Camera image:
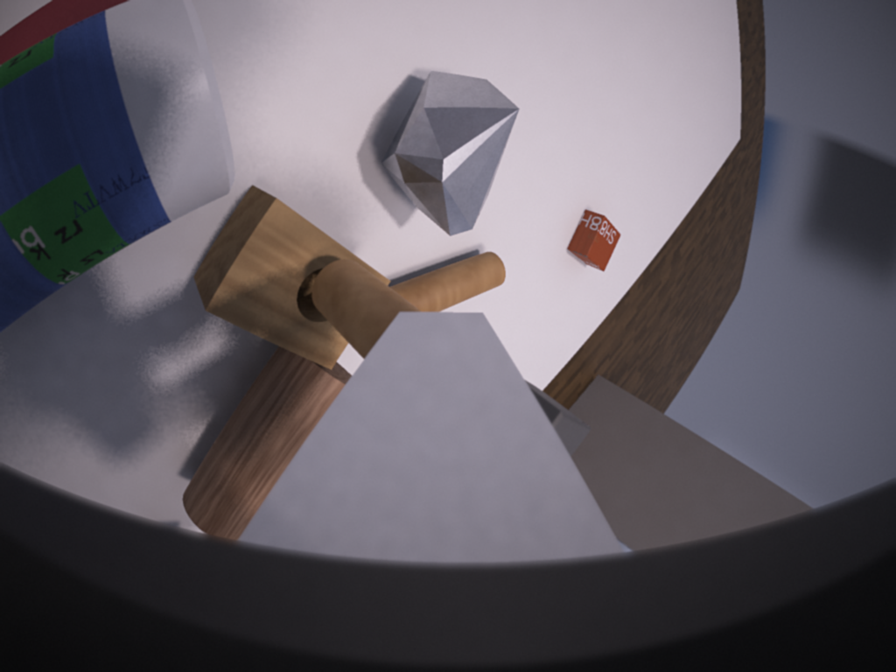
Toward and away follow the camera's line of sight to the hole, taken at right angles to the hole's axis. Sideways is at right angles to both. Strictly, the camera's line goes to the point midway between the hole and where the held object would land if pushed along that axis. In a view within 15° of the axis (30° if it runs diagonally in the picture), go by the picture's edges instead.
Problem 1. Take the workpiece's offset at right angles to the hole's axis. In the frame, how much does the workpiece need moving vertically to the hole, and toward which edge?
4.5 mm, toward the bottom edge

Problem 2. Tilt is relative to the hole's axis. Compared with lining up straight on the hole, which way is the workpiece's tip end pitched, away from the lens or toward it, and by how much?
Toward the lens, 4°

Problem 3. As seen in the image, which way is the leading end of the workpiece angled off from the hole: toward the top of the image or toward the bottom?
top

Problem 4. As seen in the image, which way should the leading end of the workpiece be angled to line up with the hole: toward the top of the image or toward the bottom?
bottom

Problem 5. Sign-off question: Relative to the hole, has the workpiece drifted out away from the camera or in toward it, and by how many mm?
In toward the camera, 2.9 mm

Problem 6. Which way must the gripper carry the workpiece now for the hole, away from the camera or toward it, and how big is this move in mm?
Away from the camera, 2.9 mm.
